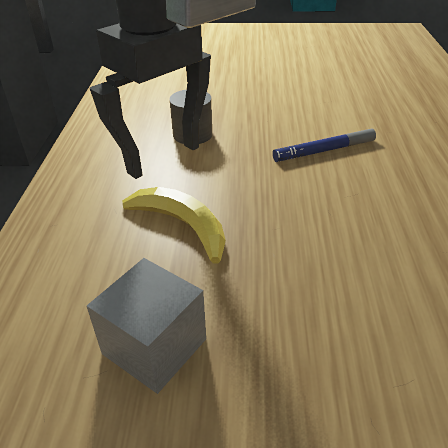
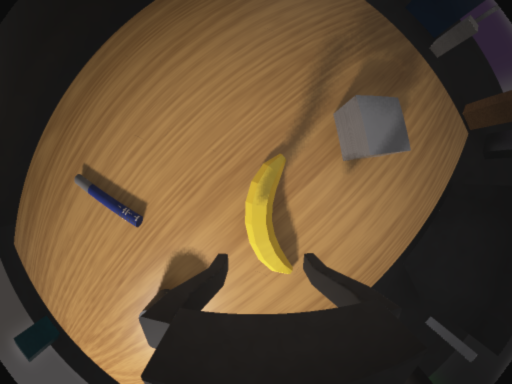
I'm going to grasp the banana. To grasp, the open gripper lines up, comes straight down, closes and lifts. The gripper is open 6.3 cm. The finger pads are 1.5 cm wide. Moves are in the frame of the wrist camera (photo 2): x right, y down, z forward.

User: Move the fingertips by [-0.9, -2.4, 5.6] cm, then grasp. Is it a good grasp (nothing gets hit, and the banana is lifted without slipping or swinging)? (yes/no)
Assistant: yes
